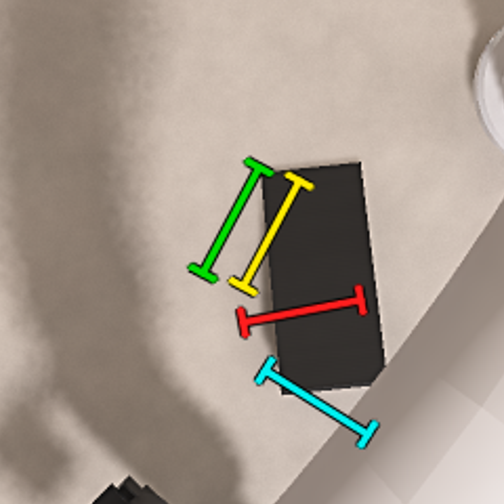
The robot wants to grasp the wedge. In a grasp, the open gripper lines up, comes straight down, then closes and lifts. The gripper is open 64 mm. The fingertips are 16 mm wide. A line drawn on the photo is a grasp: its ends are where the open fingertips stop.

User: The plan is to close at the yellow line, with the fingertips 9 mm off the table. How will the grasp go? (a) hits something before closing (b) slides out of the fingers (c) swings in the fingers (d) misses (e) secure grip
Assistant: b
